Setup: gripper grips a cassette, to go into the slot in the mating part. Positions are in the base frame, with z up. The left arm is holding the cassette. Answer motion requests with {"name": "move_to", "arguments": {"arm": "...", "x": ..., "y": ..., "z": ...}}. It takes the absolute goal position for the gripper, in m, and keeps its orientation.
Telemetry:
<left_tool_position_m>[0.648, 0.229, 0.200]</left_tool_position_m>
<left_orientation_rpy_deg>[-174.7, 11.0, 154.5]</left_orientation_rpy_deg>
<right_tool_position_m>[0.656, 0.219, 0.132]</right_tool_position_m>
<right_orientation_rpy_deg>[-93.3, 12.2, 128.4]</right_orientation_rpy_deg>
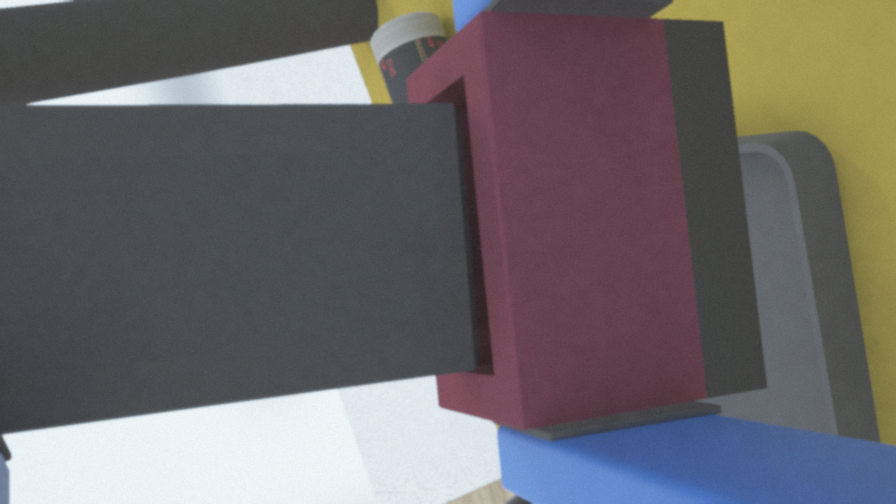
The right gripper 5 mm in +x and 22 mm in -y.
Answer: {"name": "move_to", "arguments": {"arm": "right", "x": 0.661, "y": 0.197, "z": 0.132}}
